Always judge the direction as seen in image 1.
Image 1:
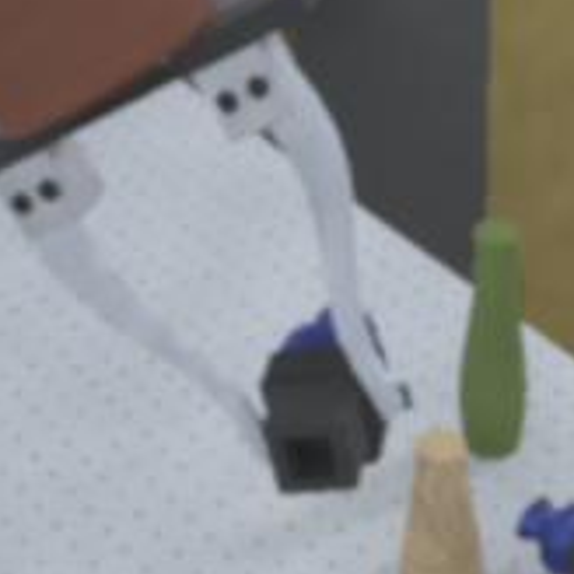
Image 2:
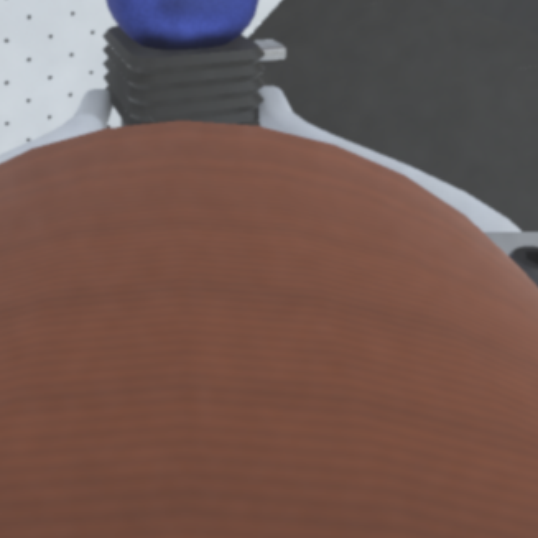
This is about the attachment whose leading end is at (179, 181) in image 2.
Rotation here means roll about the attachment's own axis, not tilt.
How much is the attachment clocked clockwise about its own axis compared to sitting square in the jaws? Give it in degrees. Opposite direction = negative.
18
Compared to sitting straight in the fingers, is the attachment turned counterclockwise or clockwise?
clockwise
